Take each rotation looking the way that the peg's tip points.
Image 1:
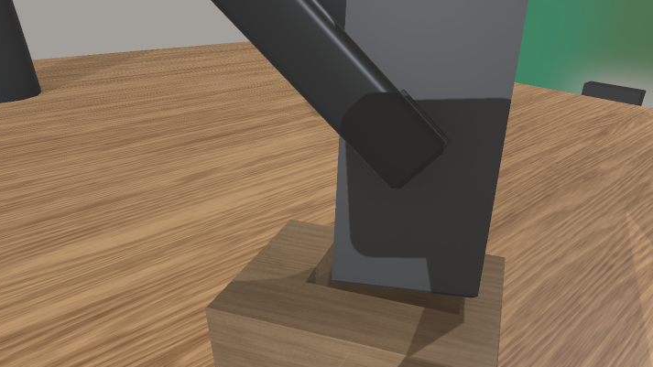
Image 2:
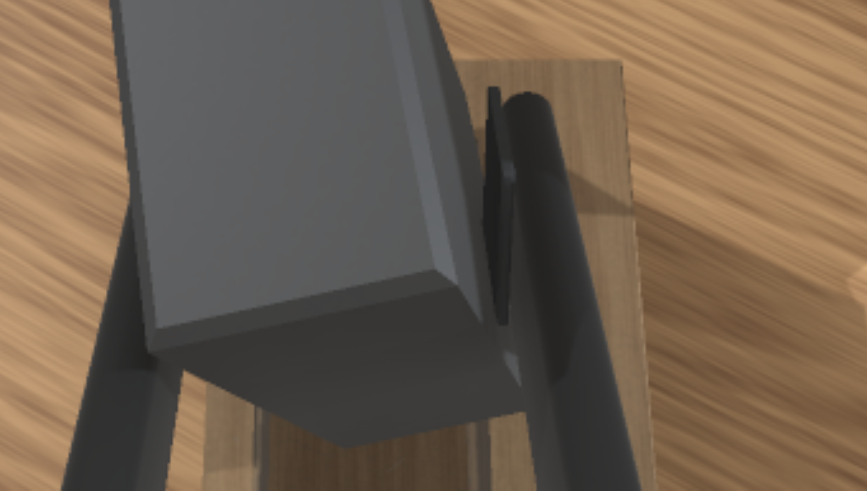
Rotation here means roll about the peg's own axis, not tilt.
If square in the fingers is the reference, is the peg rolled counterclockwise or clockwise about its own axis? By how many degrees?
10° counterclockwise
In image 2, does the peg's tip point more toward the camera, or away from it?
Away
